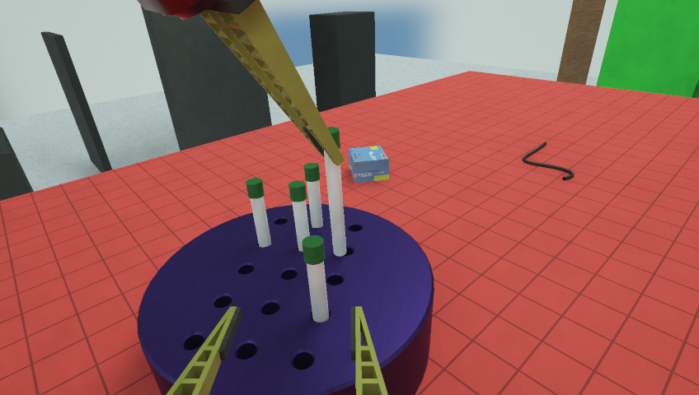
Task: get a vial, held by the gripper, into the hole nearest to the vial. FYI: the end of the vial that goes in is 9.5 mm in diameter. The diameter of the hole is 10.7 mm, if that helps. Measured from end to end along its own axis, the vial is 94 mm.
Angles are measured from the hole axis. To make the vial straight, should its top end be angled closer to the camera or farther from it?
It should be angled farther from the camera.

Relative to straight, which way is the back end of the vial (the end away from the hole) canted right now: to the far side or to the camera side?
Camera side

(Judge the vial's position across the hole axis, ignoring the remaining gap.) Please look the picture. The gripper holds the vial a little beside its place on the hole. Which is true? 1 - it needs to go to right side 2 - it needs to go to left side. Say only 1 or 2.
1

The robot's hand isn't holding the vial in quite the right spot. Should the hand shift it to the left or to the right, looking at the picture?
It should shift it to the right.

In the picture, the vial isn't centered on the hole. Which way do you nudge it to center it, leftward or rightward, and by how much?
Rightward, 4 mm

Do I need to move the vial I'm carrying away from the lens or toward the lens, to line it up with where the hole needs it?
I need to move it away from the lens.

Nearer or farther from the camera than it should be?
nearer

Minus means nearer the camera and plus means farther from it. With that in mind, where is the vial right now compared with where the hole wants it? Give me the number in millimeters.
-3 mm
